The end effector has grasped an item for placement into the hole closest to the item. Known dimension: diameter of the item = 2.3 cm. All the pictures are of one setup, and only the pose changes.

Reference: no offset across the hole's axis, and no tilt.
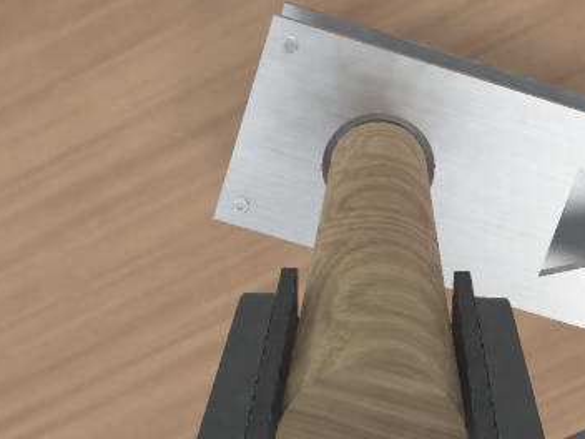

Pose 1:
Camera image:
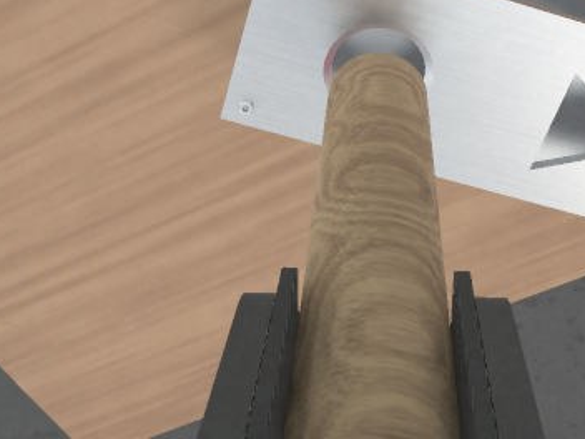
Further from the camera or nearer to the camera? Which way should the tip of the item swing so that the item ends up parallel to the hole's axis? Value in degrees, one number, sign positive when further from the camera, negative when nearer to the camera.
0
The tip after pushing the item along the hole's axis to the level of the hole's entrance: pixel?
(378, 73)

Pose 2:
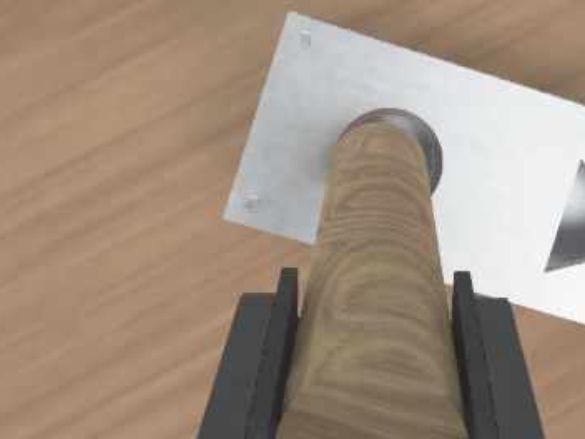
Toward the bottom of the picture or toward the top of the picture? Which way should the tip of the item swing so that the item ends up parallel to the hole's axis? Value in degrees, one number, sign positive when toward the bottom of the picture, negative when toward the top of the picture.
8
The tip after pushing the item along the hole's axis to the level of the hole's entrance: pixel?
(377, 164)

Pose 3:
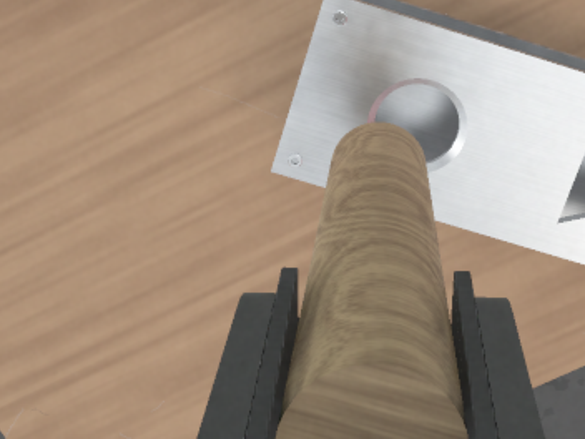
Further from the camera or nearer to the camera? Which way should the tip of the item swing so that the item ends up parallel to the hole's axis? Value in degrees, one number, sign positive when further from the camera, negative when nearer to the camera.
-2
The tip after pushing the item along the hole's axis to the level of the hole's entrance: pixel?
(379, 132)

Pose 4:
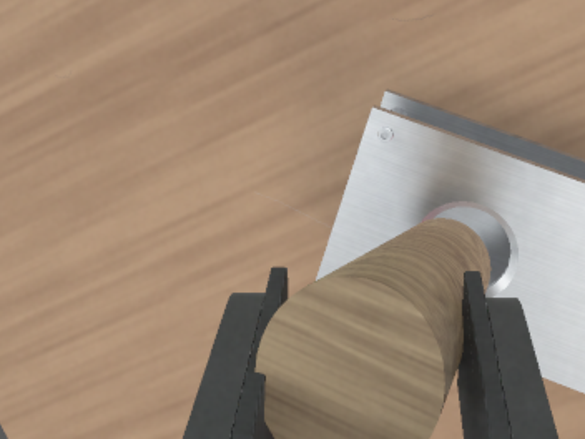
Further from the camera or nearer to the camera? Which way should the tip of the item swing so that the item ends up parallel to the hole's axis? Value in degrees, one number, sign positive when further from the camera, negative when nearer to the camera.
-16
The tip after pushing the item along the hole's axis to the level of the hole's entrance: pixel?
(447, 243)

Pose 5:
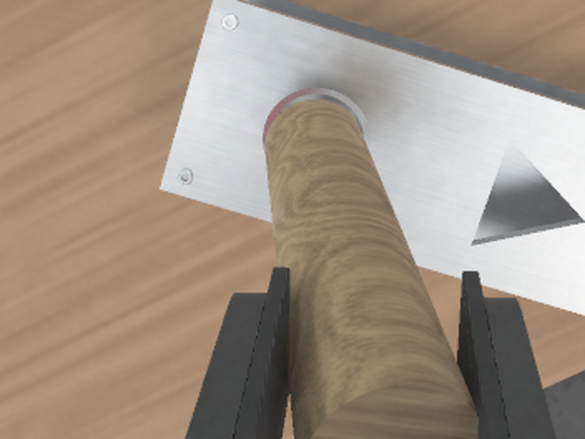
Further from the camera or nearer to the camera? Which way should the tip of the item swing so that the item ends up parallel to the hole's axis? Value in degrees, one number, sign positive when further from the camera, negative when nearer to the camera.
2
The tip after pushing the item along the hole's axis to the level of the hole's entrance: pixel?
(318, 130)

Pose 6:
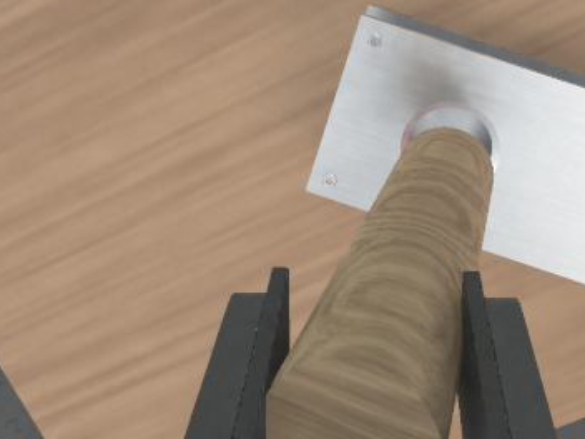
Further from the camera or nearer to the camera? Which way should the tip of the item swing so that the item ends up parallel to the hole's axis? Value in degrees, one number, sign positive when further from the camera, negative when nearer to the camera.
0
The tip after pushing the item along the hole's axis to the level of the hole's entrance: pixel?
(446, 138)

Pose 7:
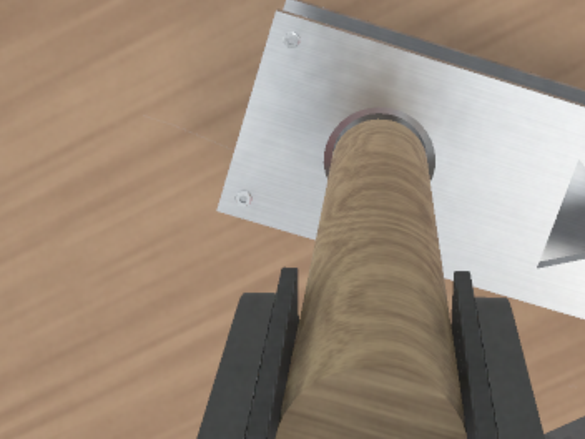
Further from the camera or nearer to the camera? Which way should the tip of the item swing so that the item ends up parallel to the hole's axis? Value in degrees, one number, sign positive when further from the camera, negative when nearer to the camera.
0
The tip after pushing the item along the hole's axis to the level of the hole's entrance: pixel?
(379, 161)
